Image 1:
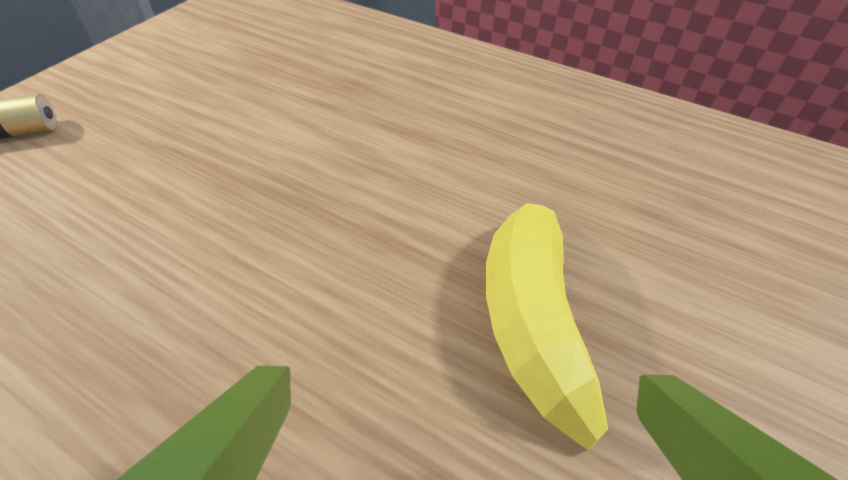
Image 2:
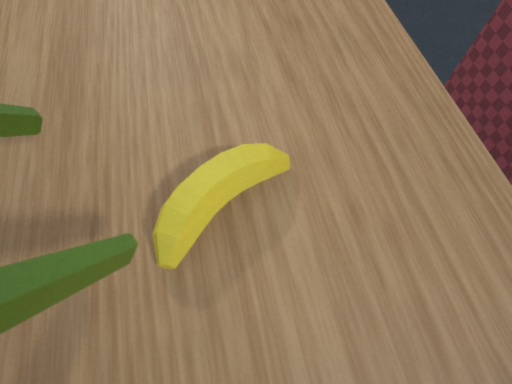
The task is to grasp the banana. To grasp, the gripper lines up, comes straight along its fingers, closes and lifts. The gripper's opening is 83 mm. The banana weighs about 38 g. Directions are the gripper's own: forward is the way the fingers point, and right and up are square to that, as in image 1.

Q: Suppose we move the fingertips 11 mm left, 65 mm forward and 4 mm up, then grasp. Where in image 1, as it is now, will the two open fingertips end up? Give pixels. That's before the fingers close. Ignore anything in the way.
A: (308, 292) and (532, 297)

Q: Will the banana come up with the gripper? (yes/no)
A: no

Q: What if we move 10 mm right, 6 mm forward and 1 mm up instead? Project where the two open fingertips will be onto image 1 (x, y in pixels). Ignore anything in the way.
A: (335, 371) and (666, 379)
